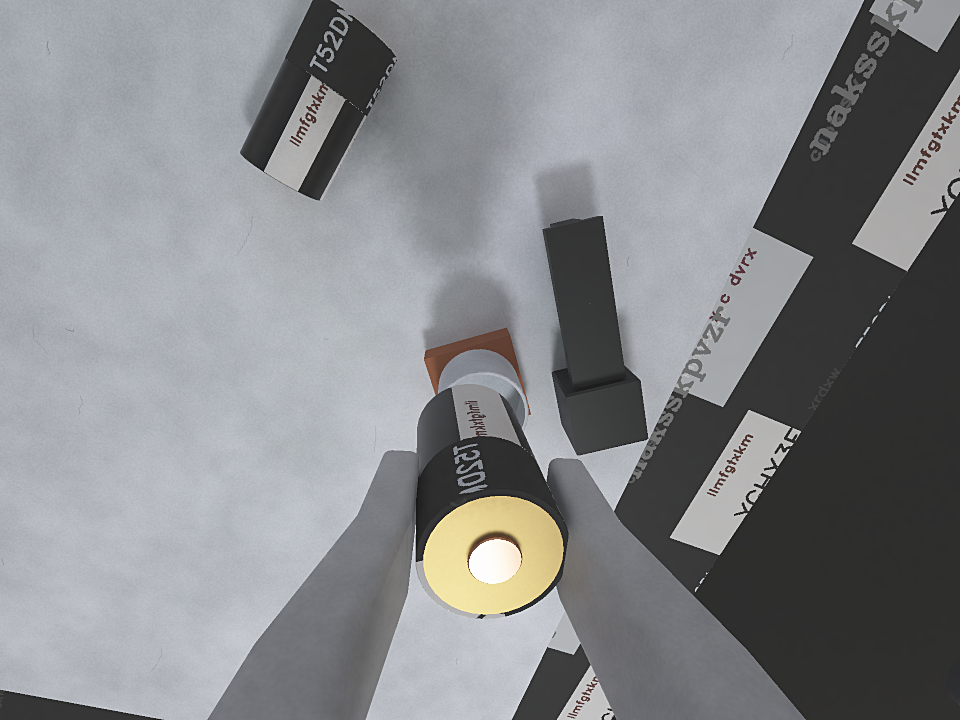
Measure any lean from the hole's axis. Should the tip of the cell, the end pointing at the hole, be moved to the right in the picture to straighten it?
Yes
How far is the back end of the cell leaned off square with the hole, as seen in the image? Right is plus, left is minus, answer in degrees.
4°
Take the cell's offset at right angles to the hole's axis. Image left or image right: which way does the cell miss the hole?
Image left
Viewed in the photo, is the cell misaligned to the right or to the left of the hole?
Left
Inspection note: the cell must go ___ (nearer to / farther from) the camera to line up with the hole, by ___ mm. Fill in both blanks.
Farther from, 10.4 mm
